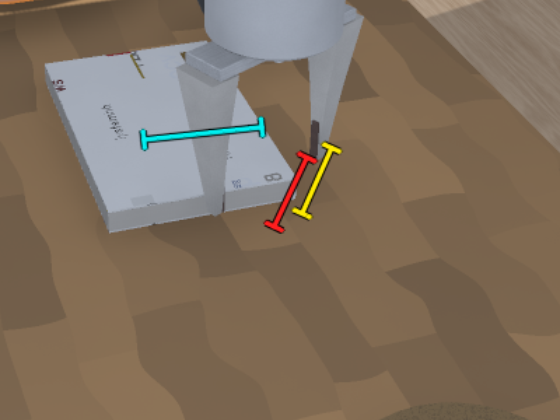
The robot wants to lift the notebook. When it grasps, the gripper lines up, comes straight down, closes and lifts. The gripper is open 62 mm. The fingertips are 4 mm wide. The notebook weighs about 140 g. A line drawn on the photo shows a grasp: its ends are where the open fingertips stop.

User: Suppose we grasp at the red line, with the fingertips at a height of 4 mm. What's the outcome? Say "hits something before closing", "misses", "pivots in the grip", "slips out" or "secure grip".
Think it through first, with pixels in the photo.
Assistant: Open fingertips: (274, 226) and (306, 157)
Way in: clear.
The fingers overlap it by 8 mm from their tips.
They meet a corner or a slope.
That's too steep for friction to hold.
Answer: slips out
